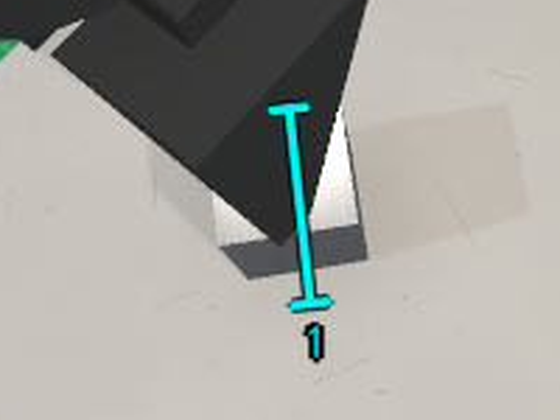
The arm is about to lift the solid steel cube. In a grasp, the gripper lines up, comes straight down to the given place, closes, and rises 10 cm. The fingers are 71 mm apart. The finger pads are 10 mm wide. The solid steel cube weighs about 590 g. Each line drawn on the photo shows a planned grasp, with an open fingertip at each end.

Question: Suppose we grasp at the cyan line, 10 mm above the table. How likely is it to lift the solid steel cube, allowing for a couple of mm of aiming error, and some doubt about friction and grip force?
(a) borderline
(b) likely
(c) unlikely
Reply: b
